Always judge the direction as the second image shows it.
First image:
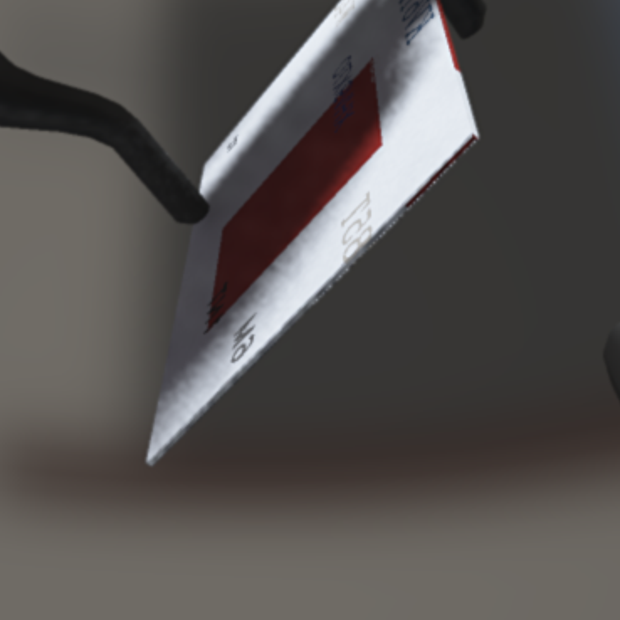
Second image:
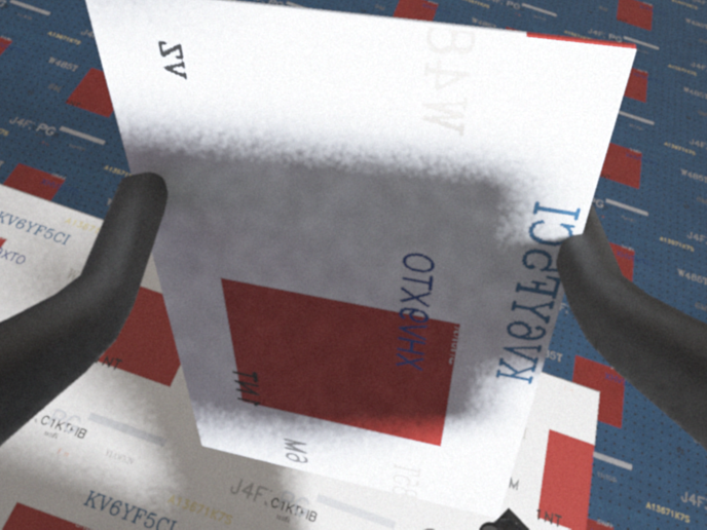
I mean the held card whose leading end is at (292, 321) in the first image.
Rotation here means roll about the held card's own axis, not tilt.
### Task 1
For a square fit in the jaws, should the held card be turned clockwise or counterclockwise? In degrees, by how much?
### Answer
Counterclockwise, 15 deg
